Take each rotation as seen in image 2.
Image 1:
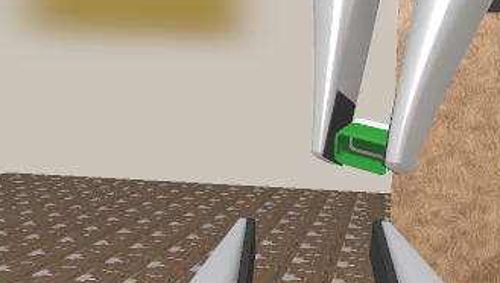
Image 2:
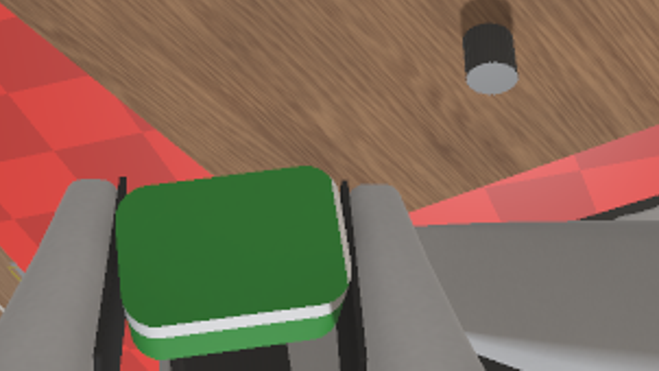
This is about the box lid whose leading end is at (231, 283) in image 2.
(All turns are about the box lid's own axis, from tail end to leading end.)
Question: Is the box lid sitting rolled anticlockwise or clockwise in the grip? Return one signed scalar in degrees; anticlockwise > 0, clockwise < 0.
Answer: +8
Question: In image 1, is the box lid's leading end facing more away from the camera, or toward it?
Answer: toward
